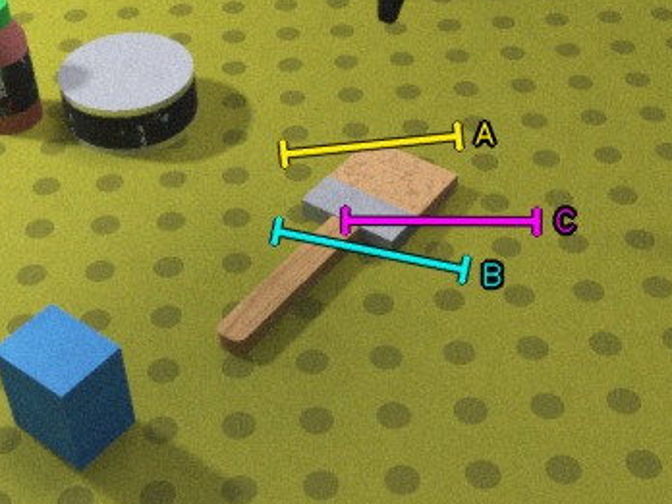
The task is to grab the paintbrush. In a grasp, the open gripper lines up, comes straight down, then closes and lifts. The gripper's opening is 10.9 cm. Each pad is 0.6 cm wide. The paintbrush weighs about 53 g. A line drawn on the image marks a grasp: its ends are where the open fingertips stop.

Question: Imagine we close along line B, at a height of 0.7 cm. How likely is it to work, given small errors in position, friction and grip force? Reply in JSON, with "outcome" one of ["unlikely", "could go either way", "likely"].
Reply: {"outcome": "likely"}
